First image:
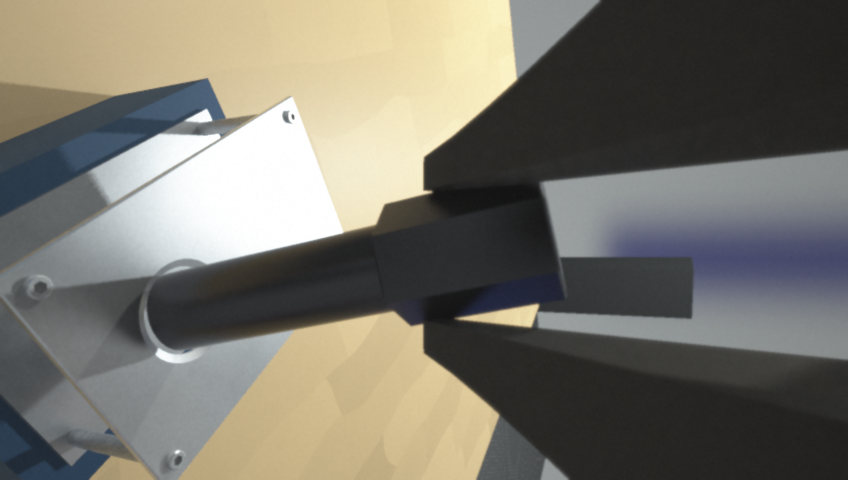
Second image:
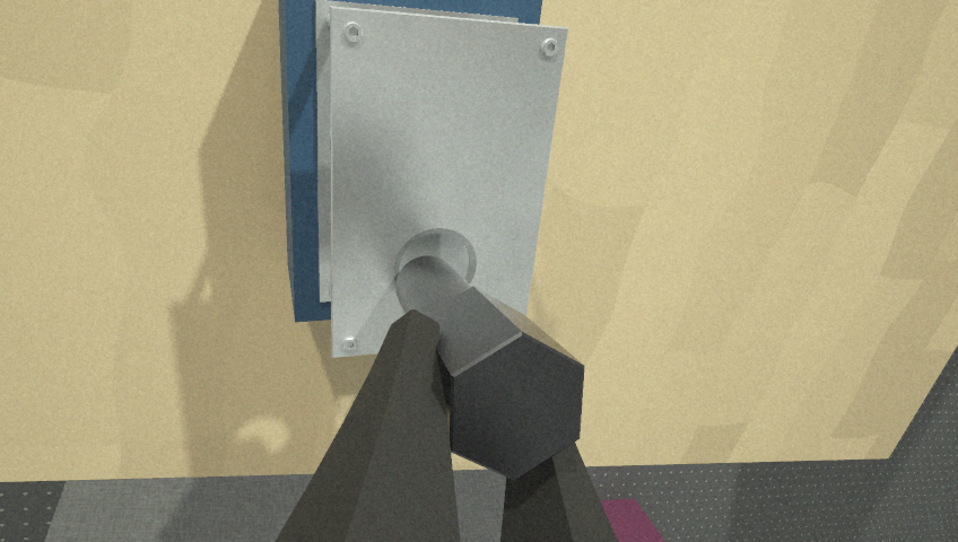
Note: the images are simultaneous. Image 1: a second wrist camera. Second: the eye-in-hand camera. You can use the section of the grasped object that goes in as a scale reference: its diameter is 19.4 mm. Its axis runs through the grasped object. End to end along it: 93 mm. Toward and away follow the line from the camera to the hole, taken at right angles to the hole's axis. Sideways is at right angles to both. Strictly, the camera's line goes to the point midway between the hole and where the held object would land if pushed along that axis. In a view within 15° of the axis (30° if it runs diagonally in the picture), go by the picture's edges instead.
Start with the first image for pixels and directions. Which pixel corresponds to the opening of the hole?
[187, 310]
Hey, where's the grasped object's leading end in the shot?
[173, 312]
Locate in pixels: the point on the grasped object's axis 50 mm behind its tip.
[357, 273]
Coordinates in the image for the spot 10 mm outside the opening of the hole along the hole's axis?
[215, 312]
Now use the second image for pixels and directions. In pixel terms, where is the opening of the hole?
[435, 268]
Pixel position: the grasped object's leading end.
[426, 285]
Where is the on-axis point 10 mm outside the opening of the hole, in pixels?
[444, 282]
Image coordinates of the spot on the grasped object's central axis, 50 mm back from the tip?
[461, 333]
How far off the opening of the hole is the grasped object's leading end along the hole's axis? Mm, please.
2.1 mm
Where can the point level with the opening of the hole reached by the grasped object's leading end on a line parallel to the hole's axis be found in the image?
[424, 282]
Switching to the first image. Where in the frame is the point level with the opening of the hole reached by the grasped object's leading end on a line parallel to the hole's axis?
[167, 312]
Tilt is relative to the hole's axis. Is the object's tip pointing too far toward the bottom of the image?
Yes
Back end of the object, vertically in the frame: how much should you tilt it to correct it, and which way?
13°, down
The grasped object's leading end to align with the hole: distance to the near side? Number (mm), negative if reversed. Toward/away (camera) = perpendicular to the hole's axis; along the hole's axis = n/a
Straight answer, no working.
-5.8
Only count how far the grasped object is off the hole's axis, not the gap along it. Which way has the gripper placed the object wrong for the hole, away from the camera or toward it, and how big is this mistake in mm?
Toward the camera, 5.8 mm.
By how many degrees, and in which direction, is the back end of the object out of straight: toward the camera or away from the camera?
6°, away from the camera
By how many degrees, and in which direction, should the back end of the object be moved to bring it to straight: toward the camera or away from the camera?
6°, toward the camera
